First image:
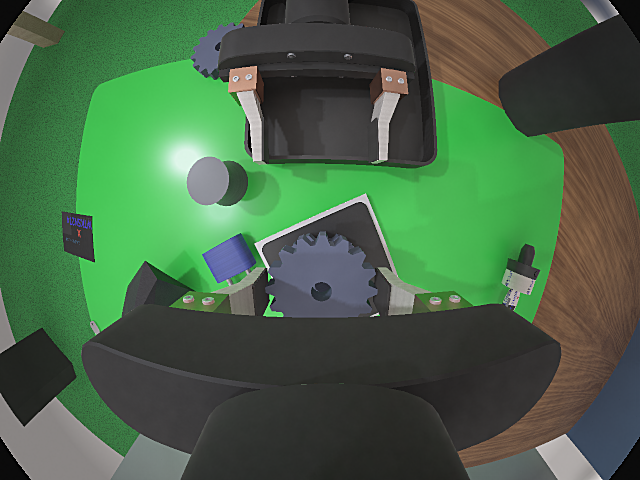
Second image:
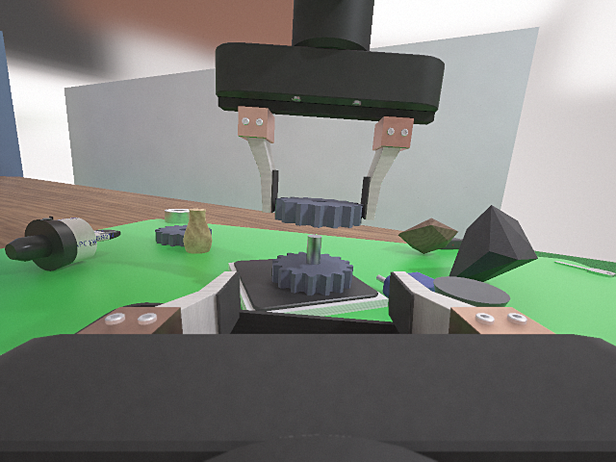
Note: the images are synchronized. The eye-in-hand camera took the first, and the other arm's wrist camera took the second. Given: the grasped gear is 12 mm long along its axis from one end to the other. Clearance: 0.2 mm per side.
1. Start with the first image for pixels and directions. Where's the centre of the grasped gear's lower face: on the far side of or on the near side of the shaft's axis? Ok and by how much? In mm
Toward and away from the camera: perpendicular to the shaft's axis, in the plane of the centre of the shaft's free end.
5.9 mm to the near side
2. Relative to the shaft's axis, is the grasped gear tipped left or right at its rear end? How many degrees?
0°
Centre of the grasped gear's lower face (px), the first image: [321, 283]
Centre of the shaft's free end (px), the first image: [323, 284]
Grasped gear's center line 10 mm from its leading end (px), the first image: [321, 290]
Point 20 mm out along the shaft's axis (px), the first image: [323, 298]
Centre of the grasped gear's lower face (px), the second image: [317, 220]
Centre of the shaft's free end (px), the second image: [314, 236]
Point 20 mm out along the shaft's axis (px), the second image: [316, 207]
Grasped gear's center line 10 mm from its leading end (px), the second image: [318, 205]
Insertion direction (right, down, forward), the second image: [-0.07, 0.97, 0.21]
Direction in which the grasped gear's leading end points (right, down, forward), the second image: [-0.07, 0.97, 0.21]
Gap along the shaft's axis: 12.2 mm
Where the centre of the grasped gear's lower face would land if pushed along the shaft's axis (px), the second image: [316, 237]
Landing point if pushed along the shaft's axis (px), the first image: [321, 275]
